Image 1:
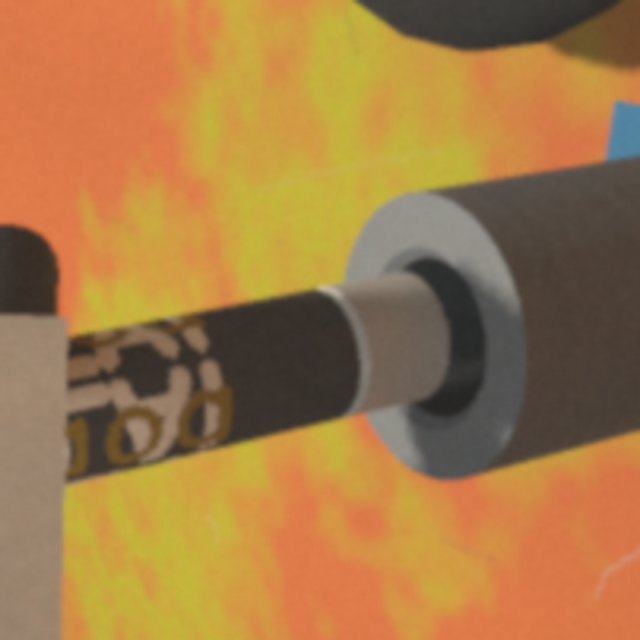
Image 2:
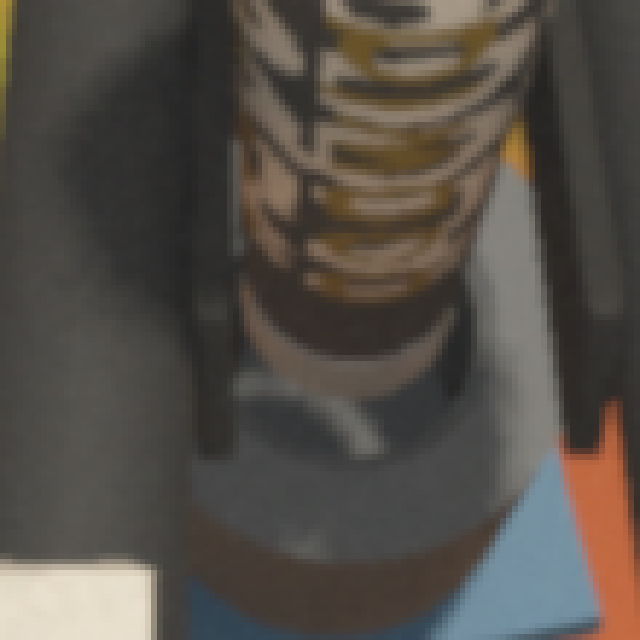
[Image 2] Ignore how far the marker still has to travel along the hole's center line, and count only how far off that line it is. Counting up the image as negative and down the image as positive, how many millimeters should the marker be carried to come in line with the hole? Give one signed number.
+1 mm
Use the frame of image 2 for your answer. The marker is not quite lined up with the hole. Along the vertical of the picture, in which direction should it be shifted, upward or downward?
Downward
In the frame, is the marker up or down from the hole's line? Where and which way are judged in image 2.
It's up from the line in the frame.
